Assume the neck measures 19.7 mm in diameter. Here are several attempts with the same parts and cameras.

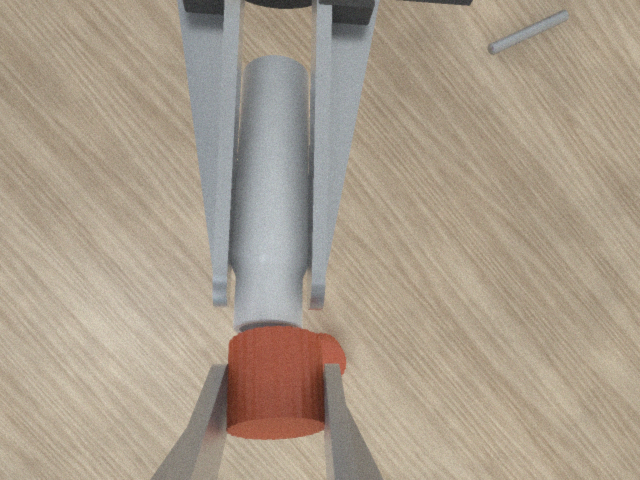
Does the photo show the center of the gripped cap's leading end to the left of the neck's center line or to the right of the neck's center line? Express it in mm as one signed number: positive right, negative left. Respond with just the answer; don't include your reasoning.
2
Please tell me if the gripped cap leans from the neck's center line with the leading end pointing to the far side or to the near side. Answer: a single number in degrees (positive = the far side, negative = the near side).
8

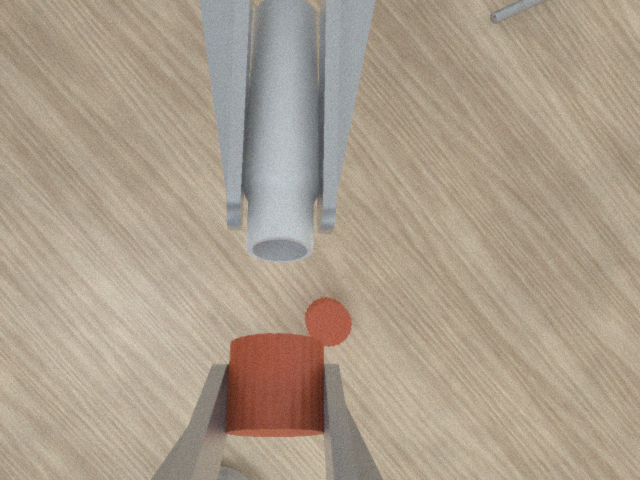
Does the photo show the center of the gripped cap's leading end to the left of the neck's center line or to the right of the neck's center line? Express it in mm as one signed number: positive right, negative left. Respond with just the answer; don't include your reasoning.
0
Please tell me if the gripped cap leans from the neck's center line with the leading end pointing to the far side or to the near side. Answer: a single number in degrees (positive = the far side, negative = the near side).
0

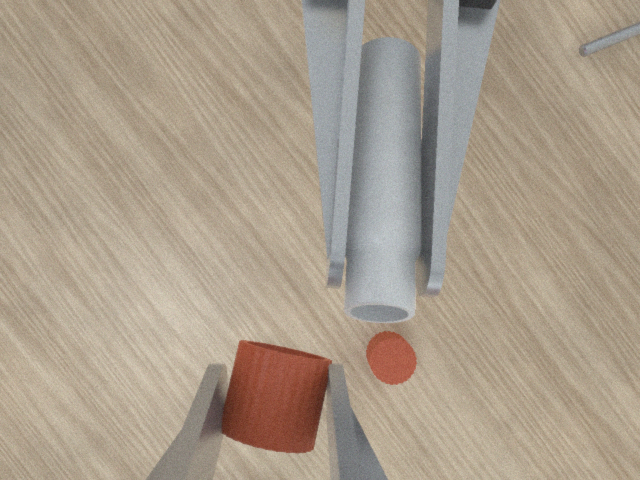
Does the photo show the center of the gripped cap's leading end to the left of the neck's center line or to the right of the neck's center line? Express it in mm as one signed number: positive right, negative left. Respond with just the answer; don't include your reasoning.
-24
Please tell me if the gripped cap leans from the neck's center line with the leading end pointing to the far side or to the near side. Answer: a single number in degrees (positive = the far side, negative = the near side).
-15

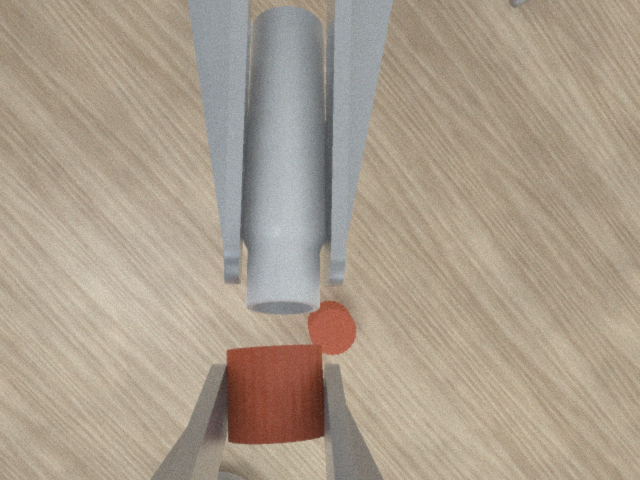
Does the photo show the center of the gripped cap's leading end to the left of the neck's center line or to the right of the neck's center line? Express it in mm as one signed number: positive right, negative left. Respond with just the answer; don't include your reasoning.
-2
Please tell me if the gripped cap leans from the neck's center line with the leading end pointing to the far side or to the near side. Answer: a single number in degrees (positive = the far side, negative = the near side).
-5

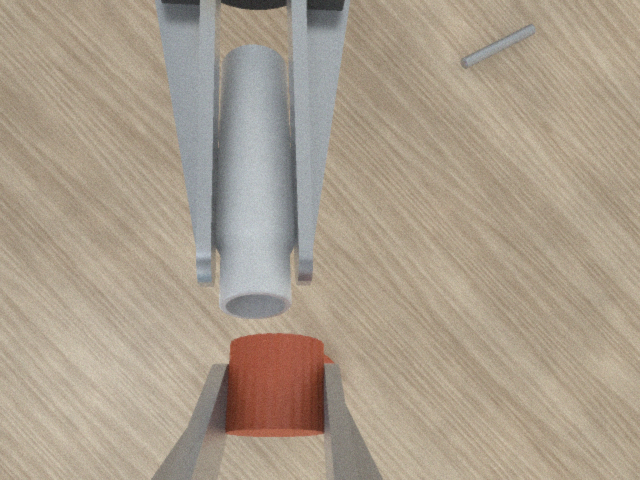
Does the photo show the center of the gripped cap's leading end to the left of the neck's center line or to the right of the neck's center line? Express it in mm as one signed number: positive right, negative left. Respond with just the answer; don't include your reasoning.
6
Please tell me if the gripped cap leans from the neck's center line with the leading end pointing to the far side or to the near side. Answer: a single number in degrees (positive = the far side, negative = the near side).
-6

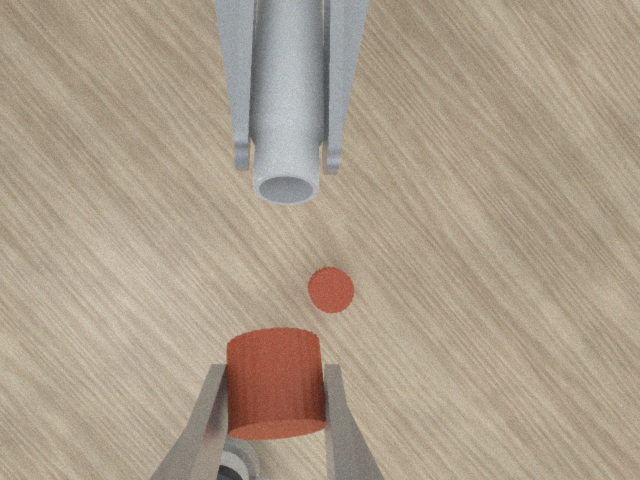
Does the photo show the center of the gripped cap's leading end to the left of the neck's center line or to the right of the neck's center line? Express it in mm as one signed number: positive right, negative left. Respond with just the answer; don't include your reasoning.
-3
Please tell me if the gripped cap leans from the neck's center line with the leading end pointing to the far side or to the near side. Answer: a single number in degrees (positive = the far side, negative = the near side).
6

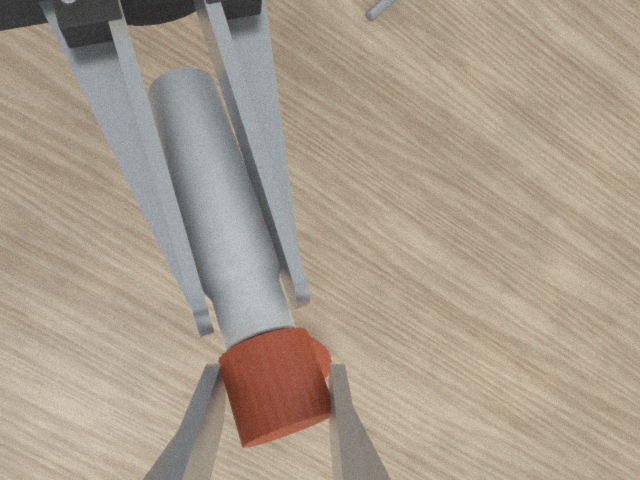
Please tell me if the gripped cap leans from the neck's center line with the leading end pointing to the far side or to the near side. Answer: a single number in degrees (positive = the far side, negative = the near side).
0

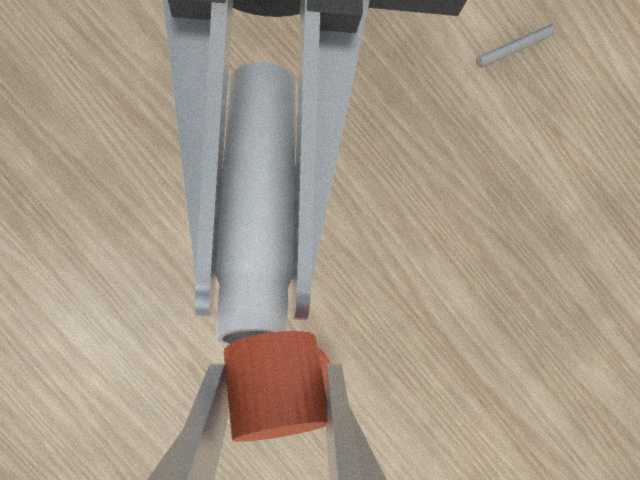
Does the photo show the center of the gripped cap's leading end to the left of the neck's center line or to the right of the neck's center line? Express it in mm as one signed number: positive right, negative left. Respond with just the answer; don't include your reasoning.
5
